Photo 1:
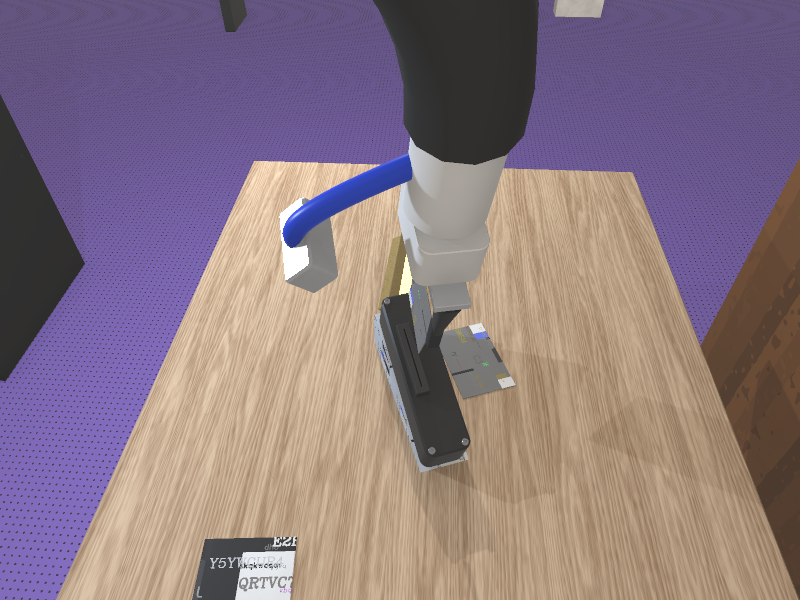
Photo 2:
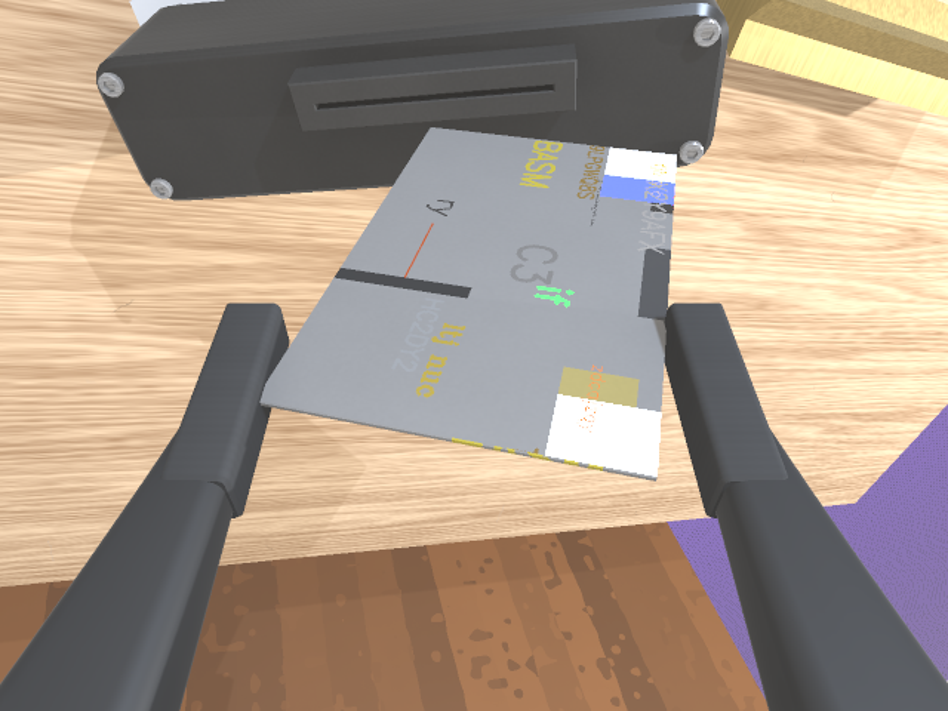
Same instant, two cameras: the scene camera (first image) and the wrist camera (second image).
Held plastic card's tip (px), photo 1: (413, 323)
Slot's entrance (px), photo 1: (412, 357)
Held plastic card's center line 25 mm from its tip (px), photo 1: (417, 315)
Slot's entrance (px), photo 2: (432, 98)
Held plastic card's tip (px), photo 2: (550, 142)
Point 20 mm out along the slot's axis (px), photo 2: (423, 140)
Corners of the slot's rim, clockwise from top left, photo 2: (319, 104), (548, 85), (548, 91), (320, 109)
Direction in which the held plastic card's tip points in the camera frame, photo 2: [0.24, -0.67, 0.70]
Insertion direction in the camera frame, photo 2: [0.05, -0.71, 0.70]
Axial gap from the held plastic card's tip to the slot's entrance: 11 mm
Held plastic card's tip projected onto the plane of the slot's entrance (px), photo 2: (548, 119)
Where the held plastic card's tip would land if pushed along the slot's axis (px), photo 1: (412, 328)

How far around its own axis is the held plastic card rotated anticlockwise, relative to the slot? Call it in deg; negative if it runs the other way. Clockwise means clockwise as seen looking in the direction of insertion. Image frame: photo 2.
-6.0

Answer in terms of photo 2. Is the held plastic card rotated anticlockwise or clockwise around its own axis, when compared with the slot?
Clockwise

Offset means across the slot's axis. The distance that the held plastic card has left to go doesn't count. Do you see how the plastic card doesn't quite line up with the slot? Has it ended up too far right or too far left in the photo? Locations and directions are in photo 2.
It's ended up too far right.

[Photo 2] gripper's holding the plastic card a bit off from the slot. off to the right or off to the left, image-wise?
to the right

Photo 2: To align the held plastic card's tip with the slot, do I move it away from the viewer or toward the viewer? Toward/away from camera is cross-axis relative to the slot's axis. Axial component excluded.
Toward

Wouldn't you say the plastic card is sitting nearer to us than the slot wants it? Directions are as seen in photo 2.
No

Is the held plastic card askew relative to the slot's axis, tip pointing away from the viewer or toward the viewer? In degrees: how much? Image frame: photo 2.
0.8° away

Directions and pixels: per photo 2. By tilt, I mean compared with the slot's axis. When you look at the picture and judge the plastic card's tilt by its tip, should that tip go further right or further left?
The tip should go further left.

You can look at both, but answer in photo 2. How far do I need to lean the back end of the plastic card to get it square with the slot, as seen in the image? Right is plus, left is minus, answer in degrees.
10.8°

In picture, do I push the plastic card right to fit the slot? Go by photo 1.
Yes

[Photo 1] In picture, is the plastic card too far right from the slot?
No

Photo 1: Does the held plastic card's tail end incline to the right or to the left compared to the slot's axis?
Right

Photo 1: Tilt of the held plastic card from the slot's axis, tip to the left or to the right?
Left
